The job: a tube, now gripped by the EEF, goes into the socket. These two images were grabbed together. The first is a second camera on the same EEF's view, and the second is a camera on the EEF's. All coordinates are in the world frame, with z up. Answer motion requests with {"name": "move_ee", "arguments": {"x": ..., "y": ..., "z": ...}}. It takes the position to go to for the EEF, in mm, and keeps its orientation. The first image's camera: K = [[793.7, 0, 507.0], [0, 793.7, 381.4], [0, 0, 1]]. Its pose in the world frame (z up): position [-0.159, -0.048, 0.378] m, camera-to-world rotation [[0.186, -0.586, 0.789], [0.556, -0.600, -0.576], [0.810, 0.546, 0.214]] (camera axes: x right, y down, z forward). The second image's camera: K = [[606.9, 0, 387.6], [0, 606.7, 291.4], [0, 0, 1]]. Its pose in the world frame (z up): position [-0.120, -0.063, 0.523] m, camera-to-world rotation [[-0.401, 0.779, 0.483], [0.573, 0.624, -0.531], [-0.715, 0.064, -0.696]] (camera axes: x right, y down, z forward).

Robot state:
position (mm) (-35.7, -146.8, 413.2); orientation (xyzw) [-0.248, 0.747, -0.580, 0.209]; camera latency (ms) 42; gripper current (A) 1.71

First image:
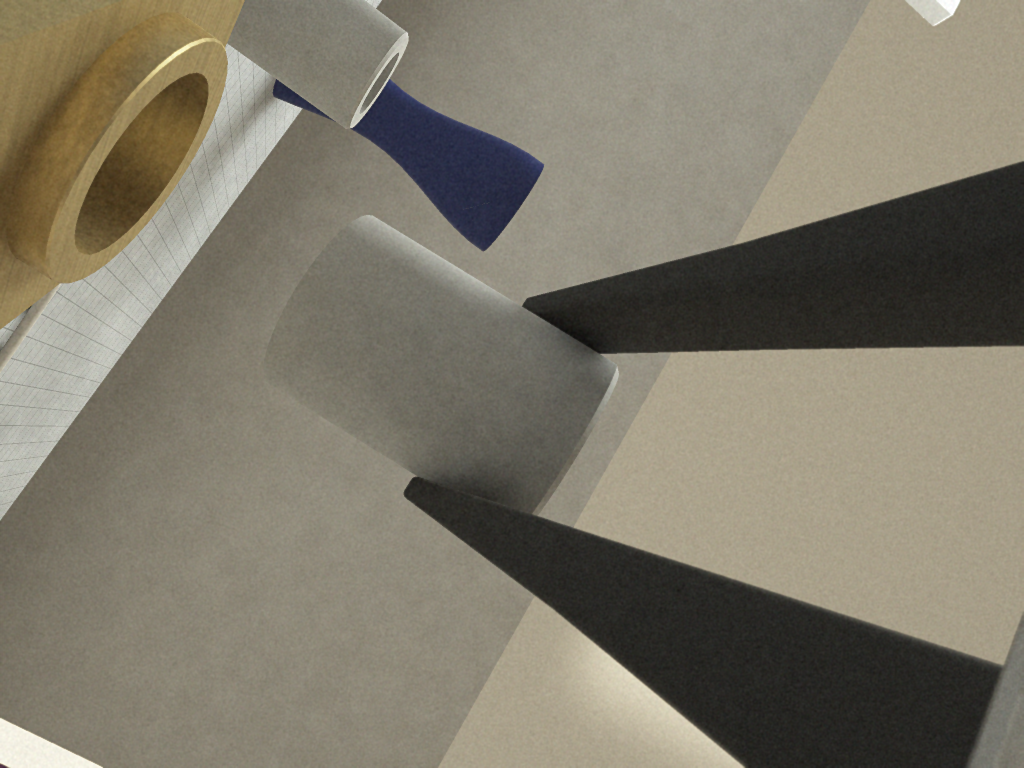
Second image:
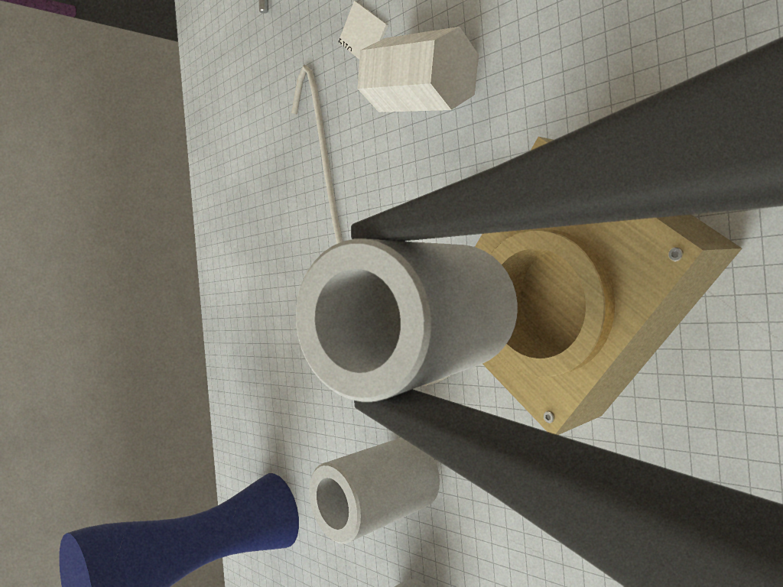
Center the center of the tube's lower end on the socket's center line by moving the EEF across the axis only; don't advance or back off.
{"name": "move_ee", "arguments": {"x": -35.4, "y": -143.5, "z": 413.2}}
